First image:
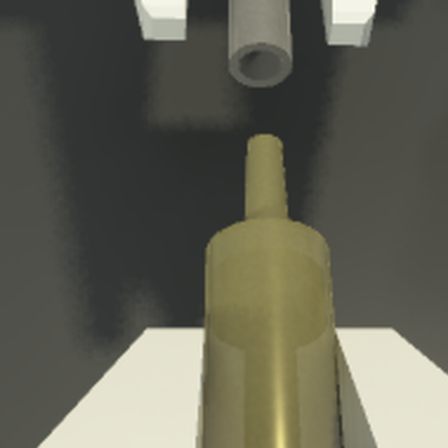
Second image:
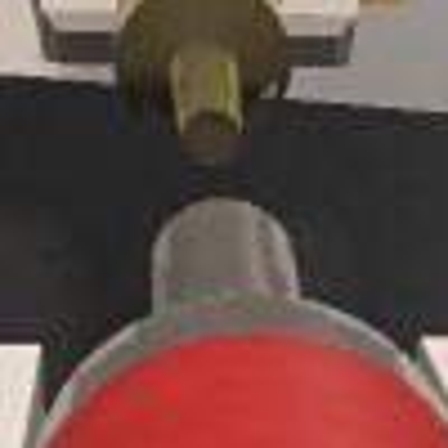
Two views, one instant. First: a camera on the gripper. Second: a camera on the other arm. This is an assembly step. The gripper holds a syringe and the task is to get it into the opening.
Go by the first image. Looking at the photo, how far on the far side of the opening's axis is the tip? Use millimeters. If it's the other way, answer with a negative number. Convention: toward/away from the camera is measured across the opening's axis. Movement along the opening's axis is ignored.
-2.3

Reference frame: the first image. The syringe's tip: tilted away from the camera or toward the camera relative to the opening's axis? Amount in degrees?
0 degrees

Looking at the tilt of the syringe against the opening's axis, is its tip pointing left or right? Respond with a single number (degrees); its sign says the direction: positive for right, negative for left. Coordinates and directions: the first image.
0
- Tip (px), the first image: (264, 145)
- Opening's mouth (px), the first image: (260, 65)
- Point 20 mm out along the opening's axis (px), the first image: (263, 172)
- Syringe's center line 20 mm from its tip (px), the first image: (267, 273)
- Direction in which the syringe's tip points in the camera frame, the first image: [-0.02, -0.73, 0.68]
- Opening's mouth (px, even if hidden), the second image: (222, 264)
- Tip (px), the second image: (211, 138)
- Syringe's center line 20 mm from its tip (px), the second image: (202, 52)
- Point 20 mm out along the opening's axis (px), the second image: (211, 152)
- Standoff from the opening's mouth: 17.2 mm
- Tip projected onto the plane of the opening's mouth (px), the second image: (221, 232)
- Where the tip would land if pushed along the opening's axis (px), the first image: (261, 54)
